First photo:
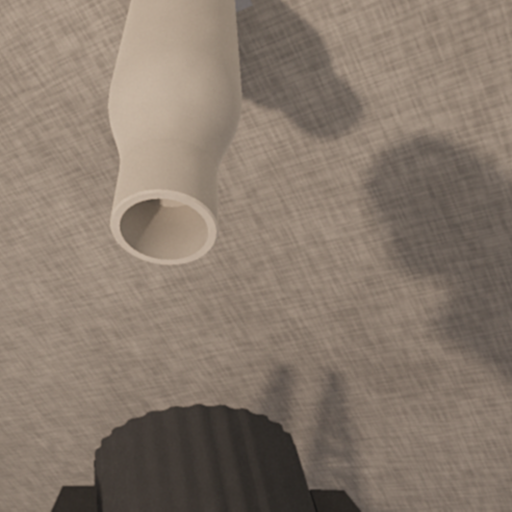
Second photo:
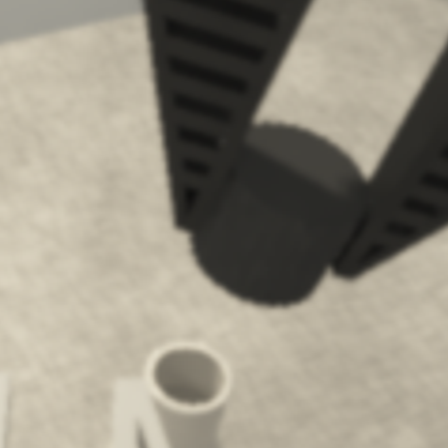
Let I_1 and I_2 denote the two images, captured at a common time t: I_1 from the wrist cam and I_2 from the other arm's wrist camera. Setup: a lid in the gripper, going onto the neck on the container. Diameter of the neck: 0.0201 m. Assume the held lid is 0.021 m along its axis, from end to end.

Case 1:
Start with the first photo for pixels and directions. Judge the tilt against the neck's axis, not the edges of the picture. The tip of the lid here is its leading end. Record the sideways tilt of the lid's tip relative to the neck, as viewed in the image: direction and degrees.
Left, 10°
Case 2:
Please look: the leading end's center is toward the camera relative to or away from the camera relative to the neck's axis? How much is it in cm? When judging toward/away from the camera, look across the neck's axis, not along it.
Away, 0.1 cm
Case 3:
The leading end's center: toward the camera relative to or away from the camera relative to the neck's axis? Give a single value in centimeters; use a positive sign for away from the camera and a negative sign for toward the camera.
0.1
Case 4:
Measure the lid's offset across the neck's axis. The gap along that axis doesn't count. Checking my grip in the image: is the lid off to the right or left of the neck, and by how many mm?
Right, 6 mm
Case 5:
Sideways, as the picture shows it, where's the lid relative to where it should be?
Too far right
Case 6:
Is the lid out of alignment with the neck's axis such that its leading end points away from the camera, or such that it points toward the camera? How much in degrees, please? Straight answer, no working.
Away, 2 degrees
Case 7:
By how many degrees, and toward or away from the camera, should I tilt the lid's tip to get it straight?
2 degrees, toward the camera.
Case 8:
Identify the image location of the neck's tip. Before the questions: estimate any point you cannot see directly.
(163, 230)
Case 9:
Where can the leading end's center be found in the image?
(193, 459)
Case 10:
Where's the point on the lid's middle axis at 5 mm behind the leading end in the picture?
(200, 501)
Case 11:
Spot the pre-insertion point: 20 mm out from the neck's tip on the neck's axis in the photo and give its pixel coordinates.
(155, 323)
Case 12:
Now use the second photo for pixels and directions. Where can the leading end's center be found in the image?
(254, 256)
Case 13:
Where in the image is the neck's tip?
(189, 375)
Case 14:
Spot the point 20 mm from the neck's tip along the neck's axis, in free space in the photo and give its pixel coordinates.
(204, 317)
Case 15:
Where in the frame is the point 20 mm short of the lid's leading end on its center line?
(298, 174)
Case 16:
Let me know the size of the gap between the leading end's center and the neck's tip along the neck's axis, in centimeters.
4.0 cm
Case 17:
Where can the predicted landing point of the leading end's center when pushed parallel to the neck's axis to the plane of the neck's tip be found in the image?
(217, 381)
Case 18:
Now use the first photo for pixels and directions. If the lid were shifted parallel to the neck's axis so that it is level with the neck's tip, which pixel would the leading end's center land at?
(198, 236)
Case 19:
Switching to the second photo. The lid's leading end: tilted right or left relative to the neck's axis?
Left
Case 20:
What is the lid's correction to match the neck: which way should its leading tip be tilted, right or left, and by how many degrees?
Right, 10 degrees
